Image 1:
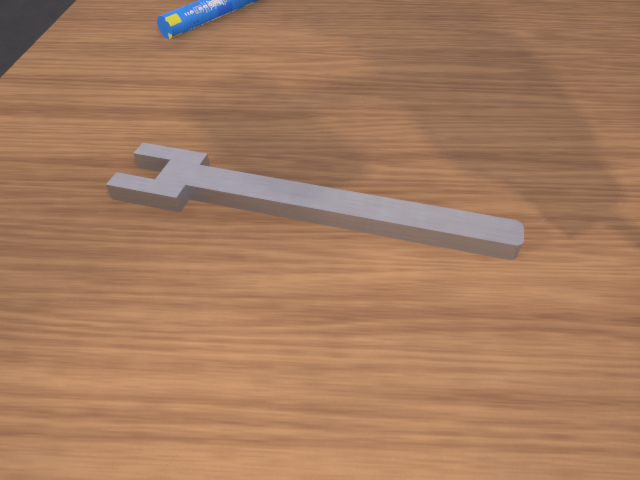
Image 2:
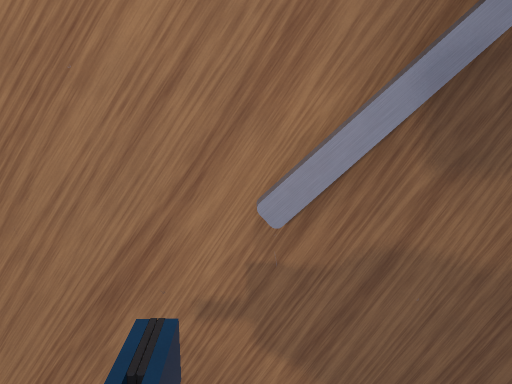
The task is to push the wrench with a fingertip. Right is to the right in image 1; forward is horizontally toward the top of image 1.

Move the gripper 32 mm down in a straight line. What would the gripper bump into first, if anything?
Nothing
